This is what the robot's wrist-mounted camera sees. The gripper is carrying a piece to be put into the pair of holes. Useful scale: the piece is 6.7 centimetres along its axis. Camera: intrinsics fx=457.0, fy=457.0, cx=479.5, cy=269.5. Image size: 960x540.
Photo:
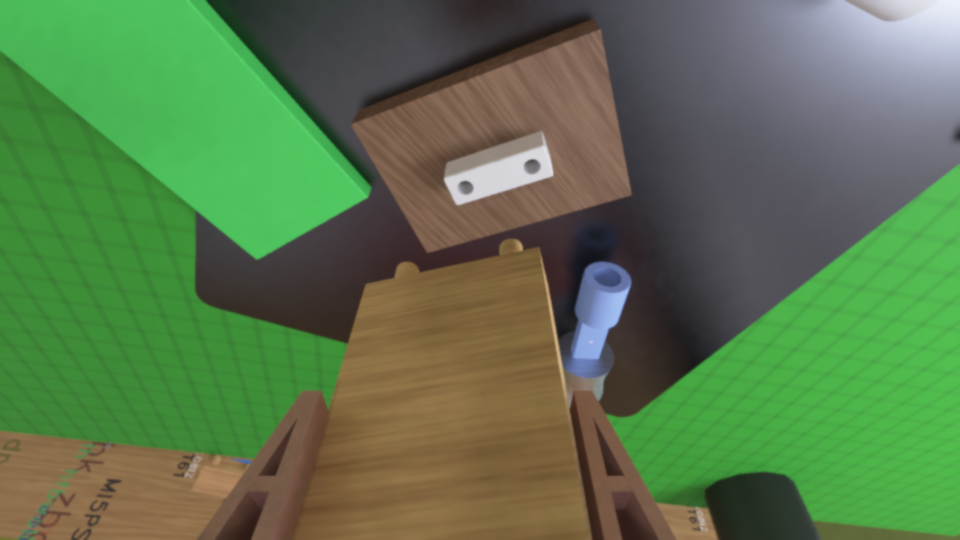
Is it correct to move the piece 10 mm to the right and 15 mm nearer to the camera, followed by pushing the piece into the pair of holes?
Not yet. That move goes the wrong way. Swing the piece's back end 4° further from the camera, pivoting on its tip. Turn it 6° anticlockwise, as seen from its back end. Move the piece 10 mm to the right and 15 mm further from the camera. Then push it straight in.

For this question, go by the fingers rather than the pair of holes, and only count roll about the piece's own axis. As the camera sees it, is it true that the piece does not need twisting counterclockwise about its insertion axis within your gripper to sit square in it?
Yes

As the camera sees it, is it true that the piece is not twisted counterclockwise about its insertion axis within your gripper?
No
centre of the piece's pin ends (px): [458, 258]
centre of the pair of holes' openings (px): [498, 177]
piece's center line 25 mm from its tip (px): [453, 335]
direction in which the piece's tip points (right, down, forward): [0.00, -0.63, 0.78]
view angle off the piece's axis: 37°
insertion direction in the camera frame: [0.03, -0.67, 0.74]

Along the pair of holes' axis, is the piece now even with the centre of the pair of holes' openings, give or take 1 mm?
no
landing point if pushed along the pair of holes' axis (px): [469, 136]
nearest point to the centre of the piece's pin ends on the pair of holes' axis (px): [498, 304]
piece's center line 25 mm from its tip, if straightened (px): [450, 340]
